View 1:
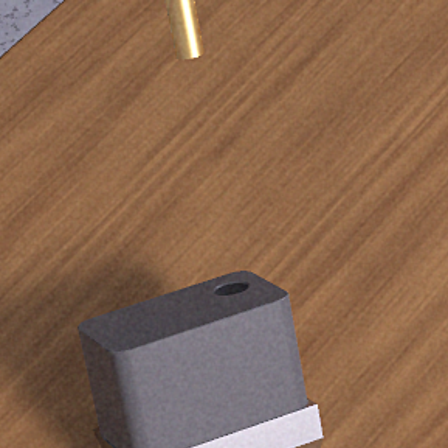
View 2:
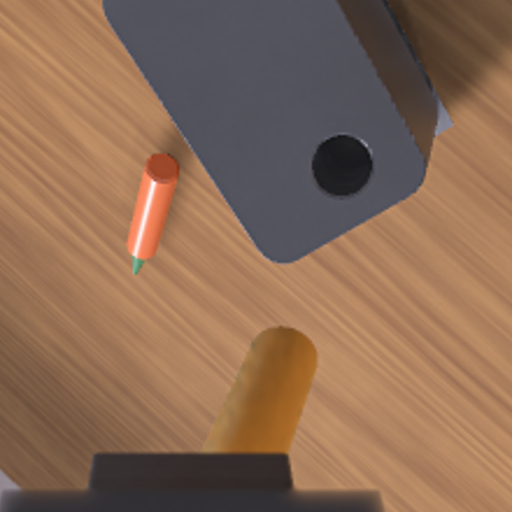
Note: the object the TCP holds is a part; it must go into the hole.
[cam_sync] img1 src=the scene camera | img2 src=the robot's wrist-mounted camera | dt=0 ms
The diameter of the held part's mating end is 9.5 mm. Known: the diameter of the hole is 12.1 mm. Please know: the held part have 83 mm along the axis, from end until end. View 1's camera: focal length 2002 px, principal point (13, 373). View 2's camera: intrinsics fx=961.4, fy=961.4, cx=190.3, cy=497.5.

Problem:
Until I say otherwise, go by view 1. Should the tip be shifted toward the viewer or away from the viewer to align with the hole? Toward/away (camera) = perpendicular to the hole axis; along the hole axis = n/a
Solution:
toward
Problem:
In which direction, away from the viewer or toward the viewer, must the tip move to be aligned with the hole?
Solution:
toward
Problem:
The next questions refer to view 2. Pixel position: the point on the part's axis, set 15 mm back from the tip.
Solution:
(260, 415)
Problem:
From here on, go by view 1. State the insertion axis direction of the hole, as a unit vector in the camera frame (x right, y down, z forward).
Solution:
[0.21, 0.91, 0.35]
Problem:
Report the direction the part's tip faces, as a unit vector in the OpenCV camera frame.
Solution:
[0.21, 0.91, 0.35]
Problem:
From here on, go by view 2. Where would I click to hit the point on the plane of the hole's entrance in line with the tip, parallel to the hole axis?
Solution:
(359, 167)
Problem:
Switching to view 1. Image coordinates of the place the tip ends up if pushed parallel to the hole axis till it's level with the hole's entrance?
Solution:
(232, 284)
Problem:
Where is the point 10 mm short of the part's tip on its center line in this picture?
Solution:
(184, 25)
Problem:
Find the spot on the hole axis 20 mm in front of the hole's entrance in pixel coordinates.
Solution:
(220, 233)
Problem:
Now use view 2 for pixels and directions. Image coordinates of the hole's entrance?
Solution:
(341, 167)
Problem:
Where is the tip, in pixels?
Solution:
(283, 358)
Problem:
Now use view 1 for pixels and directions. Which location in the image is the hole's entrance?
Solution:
(231, 288)
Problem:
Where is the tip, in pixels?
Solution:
(190, 55)
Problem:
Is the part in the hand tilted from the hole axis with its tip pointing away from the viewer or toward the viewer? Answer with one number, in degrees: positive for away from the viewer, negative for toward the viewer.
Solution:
0
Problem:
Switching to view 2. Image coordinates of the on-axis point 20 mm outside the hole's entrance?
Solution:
(326, 201)
